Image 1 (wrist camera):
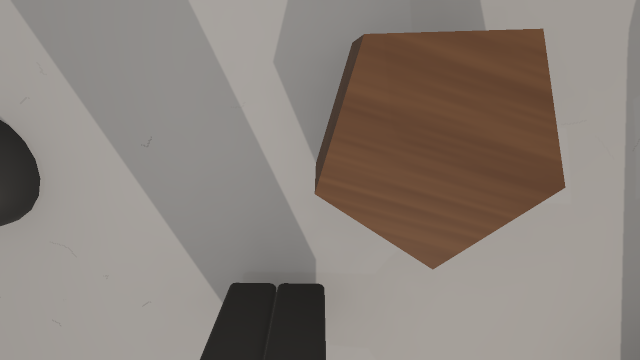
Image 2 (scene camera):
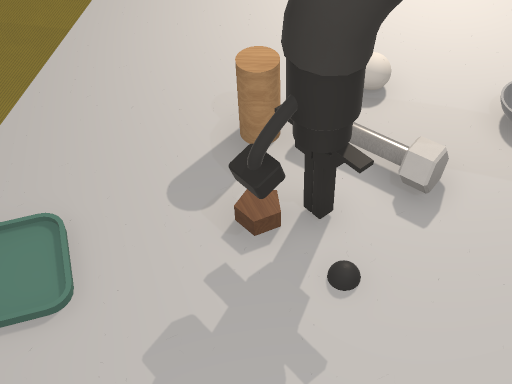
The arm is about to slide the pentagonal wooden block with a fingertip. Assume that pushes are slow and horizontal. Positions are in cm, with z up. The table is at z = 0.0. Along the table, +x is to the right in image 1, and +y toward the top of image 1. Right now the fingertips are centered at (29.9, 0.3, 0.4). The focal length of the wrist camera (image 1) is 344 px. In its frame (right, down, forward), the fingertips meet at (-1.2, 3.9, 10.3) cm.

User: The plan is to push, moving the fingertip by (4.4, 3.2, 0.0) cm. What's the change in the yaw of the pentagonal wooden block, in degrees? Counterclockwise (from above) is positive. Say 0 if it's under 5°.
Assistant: 36

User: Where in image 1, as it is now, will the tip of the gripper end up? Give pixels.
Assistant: (436, 211)
